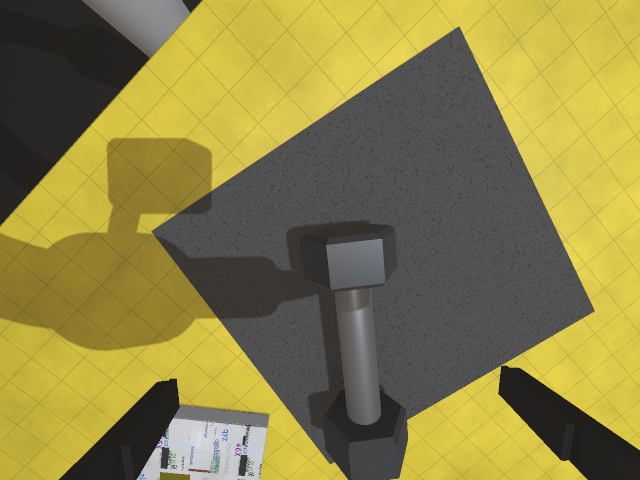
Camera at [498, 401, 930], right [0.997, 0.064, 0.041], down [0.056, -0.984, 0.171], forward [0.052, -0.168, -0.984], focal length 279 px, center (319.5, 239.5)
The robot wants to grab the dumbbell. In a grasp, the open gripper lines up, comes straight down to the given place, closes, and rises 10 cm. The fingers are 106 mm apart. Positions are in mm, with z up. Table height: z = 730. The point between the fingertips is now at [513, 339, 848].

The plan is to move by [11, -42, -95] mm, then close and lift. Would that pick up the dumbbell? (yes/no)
yes
